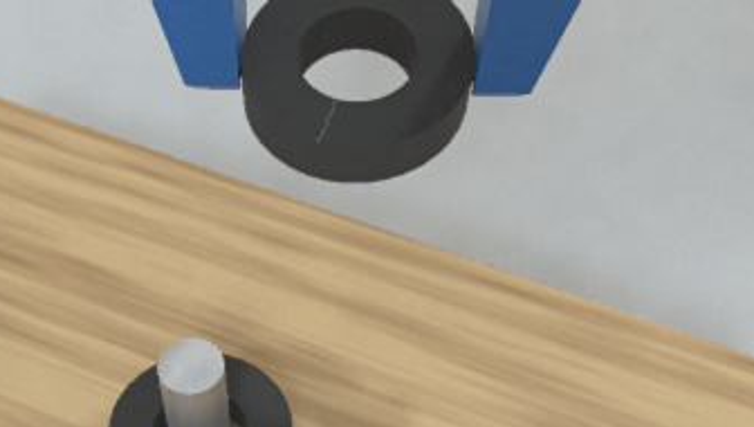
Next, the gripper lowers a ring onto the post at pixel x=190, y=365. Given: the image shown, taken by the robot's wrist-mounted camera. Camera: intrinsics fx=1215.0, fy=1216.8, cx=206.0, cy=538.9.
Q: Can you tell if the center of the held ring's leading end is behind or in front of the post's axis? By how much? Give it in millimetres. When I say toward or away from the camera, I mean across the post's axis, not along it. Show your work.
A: Lower end at x=354, y=94, post at x=190, y=365
Gap along the axis ≈ 17.2 mm
Pushed straight on, it lands at x=347, y=233
Its miss has a component of 124.1 px away from the viewer
Scale that way ≈ 8.76 px/mm
Offset = 124.1 / 8.76 = 14.2 mm
=> 14.2 mm behind
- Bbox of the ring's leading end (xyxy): [243, 9, 468, 185]
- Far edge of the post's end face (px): x=190, y=338
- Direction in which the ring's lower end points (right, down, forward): [0.07, 0.37, 0.92]
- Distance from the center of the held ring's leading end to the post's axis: 20.6 mm
